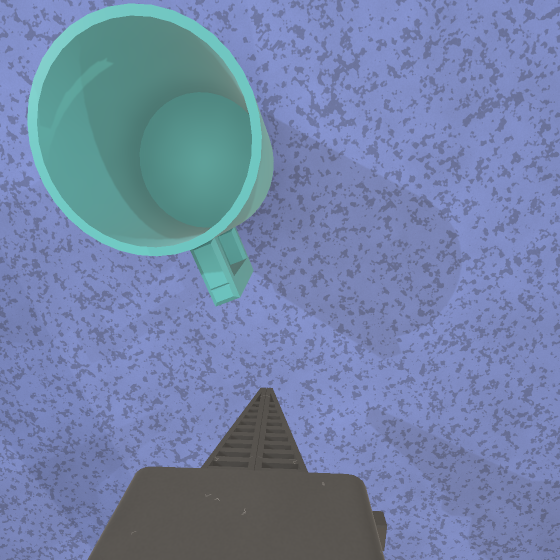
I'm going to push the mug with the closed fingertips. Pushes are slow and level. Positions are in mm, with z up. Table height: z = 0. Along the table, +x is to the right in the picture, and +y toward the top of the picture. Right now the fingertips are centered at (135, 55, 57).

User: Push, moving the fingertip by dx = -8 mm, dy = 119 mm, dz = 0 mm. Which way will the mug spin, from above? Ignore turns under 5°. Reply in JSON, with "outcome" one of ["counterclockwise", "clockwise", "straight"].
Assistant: {"outcome": "counterclockwise"}
